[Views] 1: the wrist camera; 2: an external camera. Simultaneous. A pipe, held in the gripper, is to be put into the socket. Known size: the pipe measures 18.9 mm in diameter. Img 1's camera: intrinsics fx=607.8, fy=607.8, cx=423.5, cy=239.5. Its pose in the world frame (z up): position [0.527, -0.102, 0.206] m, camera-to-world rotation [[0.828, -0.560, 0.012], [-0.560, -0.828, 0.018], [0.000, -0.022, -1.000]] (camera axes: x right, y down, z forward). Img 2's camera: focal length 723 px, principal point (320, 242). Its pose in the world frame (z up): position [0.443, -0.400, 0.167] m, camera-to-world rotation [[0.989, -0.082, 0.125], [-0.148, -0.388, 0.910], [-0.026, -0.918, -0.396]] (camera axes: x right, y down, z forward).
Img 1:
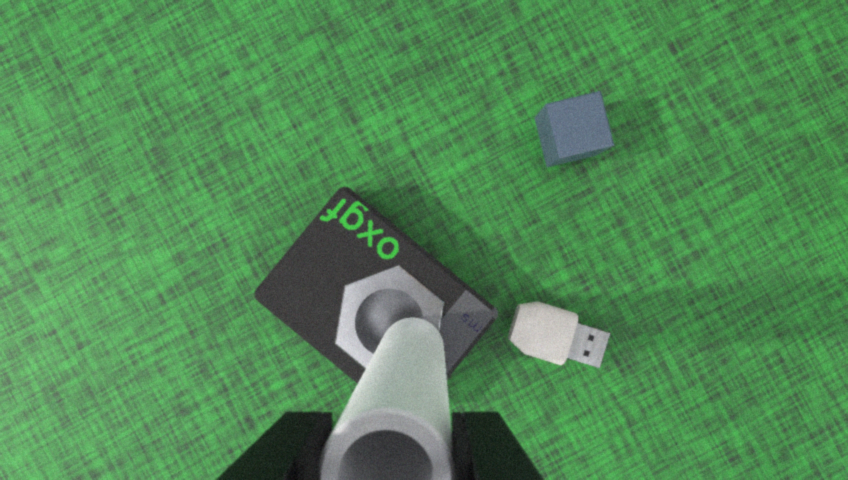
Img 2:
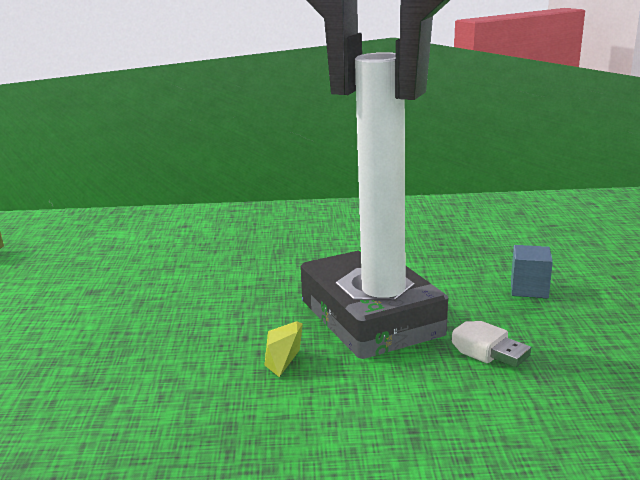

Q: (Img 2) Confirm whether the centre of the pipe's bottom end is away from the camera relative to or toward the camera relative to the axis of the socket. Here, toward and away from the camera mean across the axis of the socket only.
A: Toward

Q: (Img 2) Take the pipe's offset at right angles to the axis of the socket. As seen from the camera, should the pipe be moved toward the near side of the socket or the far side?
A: far

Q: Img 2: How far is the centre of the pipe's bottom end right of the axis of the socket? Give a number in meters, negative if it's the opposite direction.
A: 0.0039

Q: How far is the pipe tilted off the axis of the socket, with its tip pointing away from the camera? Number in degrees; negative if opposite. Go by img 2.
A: 1

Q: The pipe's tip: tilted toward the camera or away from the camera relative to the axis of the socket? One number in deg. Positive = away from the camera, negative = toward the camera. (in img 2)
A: 1

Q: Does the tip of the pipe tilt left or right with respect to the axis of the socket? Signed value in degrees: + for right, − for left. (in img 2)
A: 1
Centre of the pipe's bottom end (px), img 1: (412, 349)
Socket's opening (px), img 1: (389, 323)
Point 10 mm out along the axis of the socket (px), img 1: (387, 327)
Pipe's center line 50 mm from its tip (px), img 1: (404, 389)
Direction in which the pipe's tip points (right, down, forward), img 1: [0.02, 0.00, 1.00]
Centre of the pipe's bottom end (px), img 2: (383, 287)
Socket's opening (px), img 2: (374, 282)
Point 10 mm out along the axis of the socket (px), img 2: (374, 262)
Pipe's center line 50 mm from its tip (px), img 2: (381, 179)
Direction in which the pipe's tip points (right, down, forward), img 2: [0.05, 0.91, 0.41]
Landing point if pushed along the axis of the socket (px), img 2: (383, 292)
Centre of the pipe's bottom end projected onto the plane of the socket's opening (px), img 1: (412, 347)

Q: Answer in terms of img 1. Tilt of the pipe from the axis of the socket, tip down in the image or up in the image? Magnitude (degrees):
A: Up, 1 degree

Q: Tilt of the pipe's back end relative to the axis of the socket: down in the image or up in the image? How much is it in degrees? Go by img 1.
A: Down, 1 degree
